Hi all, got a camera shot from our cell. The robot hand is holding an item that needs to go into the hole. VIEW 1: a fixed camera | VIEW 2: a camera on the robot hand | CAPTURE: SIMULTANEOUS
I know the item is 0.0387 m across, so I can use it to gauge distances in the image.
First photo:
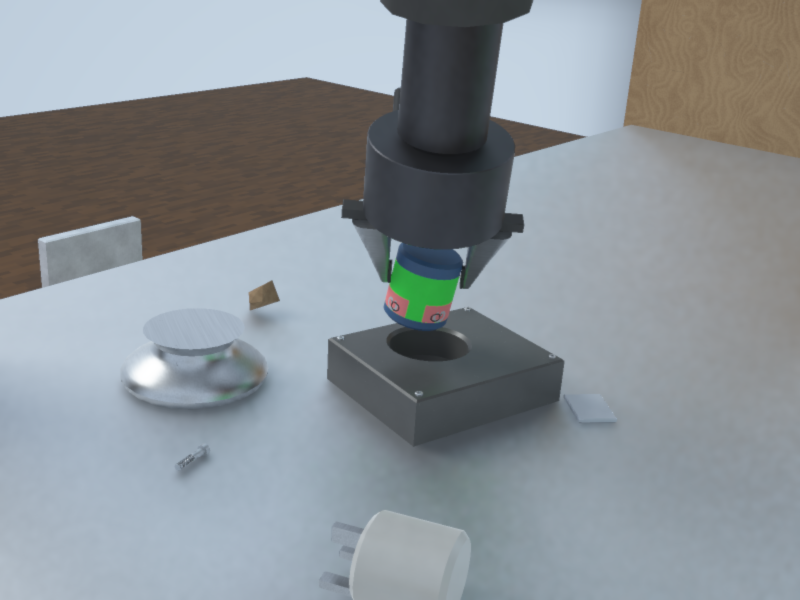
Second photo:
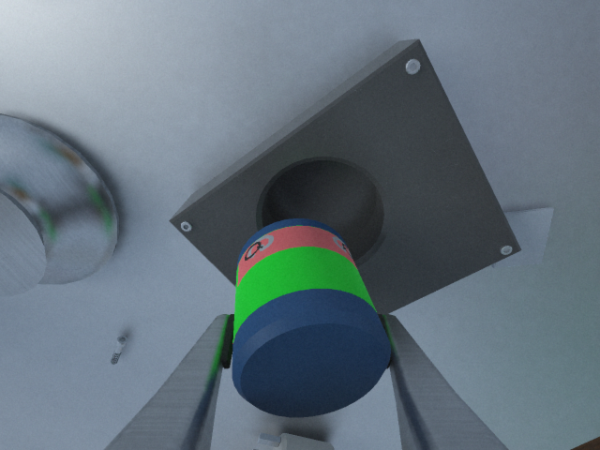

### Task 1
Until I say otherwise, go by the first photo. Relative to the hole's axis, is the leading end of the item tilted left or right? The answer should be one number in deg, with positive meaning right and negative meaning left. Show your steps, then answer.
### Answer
Leading end at (414, 316)
30 mm back along its center line: (426, 271)
If it were straight, that would be at (417, 269)
The difference has a component of 9.0 px right
At about 1.71 px/mm, that's 9.0 / 1.71 = 5.3 mm
Its back end leans asin(5.3 / 30) = 10° that way, so its leading end points left
Final answer: -10

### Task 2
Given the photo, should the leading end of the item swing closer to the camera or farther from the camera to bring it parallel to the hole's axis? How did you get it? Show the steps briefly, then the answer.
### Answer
Leading end at (414, 316)
30 mm back along its center line: (426, 271)
If it were straight, that would be at (417, 269)
The difference has a component of 0.8 px closer to the camera
At about 0.6 px/mm, that's 0.8 / 0.6 = 1.3 mm
Its back end leans asin(1.3 / 30) = 2° that way, so its leading end points farther from the camera
Final answer: closer

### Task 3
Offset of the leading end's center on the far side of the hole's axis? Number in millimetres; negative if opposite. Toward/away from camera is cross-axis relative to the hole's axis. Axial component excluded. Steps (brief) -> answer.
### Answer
The first photo: leading end at (414, 316), hole at (429, 342)
The second photo: leading end at (293, 263), hole at (322, 221)
Let g be the gap along the axis, d the offset away from the first photo's camera, and s the offset to the right in the first photo
s ≈ -10.0 mm
In the first photo it looks 14.9 mm out along the axis: 0.91 g + 0.42 d = 14.9
In the second photo it looks 14.1 mm out along the axis: 0.47 g - 0.88 d + 0.09 s = 14.1
Solving: g = 19.4 mm, d = -6.7 mm
Final answer: -6.7

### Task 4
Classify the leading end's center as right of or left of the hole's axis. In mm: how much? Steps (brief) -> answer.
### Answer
Leading end at (414, 316), hole at (429, 342)
Gap along the axis ≈ 19.5 mm
Pushed straight in, it lands at (412, 345)
Its miss has a component of 16.5 px left
Scale that way ≈ 1.64 px/mm
Offset = 16.5 / 1.64 = 10.1 mm
Final answer: left, 10.1 mm
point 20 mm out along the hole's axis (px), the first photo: (431, 312)
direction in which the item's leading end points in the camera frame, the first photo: [-0.23, 0.88, 0.42]
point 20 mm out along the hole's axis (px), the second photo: (323, 249)
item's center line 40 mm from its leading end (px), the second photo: (313, 364)
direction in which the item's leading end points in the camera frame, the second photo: [-0.15, -0.50, 0.85]
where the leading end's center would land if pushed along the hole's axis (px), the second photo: (296, 235)

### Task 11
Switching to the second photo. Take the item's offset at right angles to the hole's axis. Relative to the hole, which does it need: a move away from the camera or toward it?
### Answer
toward

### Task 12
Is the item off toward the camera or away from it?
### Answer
away
